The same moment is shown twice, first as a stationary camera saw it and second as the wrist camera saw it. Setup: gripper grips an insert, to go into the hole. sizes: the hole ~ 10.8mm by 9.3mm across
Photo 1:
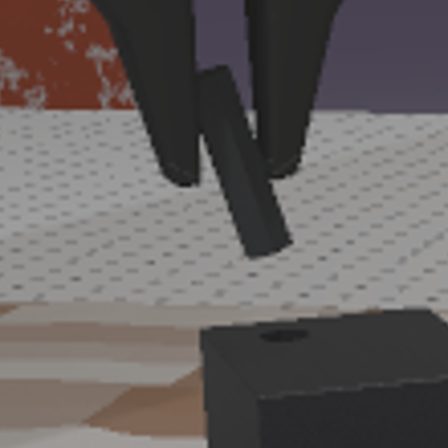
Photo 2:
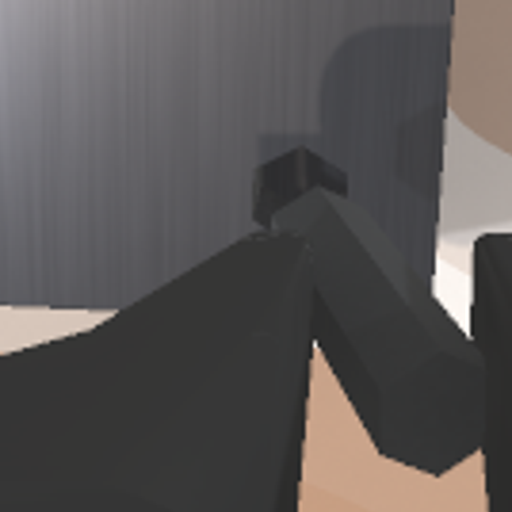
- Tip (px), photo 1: (269, 249)
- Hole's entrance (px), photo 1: (285, 335)
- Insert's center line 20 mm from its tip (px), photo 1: (232, 148)
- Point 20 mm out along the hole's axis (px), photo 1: (279, 230)
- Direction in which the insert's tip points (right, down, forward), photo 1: [0.29, 0.89, 0.36]
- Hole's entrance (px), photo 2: (299, 197)
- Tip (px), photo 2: (317, 236)
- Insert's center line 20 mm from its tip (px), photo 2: (380, 328)
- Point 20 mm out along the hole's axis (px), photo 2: (286, 271)
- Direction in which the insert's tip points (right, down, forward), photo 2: [-0.32, -0.35, 0.88]
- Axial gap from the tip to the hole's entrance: 17 mm
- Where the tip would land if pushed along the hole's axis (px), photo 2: (325, 177)
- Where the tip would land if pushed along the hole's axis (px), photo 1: (274, 339)
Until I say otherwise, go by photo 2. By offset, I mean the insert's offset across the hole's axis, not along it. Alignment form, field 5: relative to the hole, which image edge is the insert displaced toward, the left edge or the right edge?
Right edge
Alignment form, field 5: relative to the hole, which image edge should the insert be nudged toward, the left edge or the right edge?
Left edge
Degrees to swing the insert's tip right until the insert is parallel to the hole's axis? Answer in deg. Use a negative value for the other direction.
16.3
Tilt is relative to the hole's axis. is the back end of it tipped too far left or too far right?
right
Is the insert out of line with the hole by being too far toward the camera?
Yes
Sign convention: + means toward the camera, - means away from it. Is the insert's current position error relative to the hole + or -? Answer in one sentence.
The error is +.
